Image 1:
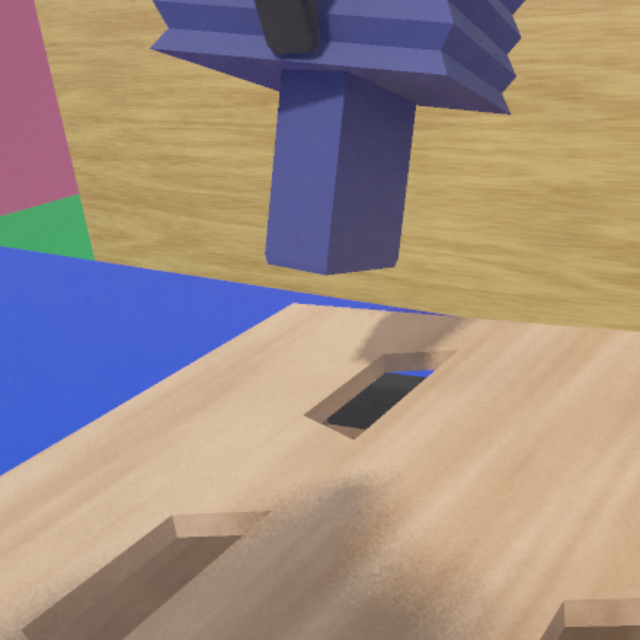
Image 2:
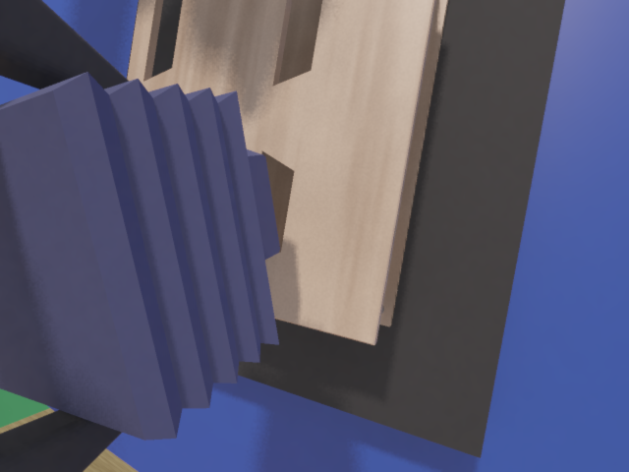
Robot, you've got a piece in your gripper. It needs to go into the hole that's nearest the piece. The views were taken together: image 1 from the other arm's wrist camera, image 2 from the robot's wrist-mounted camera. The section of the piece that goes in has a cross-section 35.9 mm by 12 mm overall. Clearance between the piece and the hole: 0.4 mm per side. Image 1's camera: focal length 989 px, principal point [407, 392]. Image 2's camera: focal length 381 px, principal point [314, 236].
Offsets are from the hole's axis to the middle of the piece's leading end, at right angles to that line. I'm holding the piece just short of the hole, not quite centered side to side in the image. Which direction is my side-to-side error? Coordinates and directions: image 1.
Leftward.

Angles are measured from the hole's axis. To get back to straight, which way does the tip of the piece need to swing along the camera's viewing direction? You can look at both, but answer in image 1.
Away from the camera

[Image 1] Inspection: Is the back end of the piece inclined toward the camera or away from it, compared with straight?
The back end is inclined 12° away from the camera.

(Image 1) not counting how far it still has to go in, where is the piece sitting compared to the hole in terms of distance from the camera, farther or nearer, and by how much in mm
farther, 3.6 mm

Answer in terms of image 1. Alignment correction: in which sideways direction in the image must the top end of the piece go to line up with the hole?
Left
